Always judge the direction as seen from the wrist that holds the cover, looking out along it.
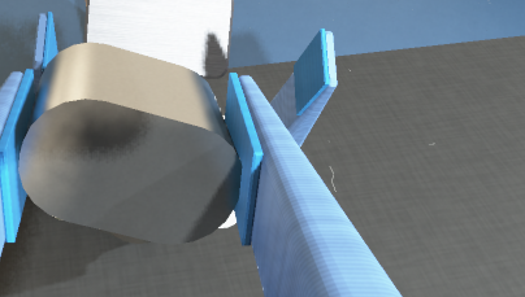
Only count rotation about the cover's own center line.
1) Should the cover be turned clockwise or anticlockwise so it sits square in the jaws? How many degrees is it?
Anticlockwise, 16.6°

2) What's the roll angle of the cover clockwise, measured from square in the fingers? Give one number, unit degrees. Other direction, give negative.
16.6
